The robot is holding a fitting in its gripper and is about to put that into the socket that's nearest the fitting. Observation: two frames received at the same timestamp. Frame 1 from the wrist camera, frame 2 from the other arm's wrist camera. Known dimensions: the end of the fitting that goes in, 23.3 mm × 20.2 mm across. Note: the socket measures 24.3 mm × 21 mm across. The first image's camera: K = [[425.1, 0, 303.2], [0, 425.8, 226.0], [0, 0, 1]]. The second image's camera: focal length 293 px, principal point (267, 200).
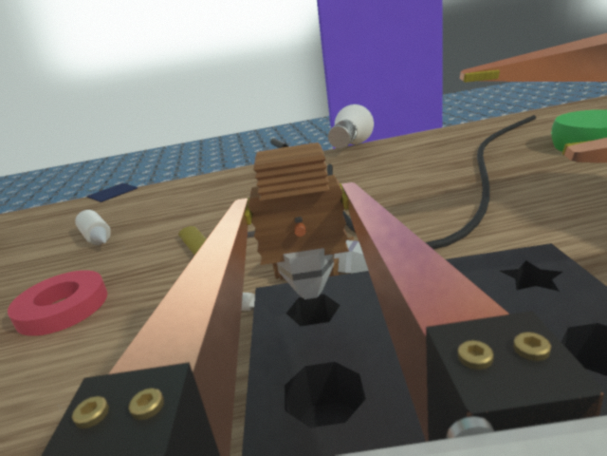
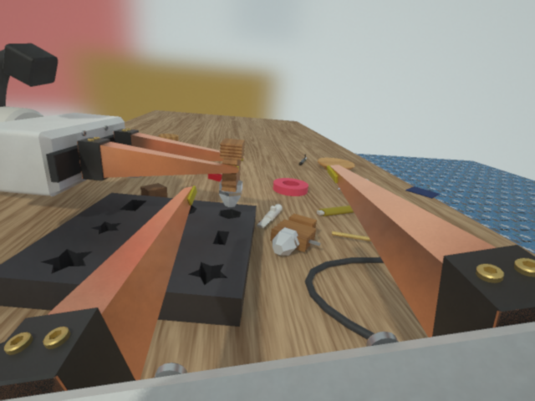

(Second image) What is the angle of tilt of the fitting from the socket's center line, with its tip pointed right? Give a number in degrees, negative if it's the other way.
0.0
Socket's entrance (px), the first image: (313, 309)
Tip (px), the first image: (310, 292)
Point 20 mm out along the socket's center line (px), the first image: (306, 270)
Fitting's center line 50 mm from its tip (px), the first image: (292, 182)
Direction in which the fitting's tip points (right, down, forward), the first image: [0.14, 0.90, 0.42]
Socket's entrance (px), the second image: (229, 213)
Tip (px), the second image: (230, 205)
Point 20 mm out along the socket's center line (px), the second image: (230, 194)
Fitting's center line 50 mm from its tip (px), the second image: (232, 154)
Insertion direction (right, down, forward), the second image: [-0.09, 0.93, 0.36]
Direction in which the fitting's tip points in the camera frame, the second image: [-0.09, 0.93, 0.36]
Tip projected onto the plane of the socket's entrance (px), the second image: (229, 213)
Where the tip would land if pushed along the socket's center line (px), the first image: (313, 309)
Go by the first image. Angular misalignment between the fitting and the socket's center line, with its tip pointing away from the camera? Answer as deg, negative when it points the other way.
0.0
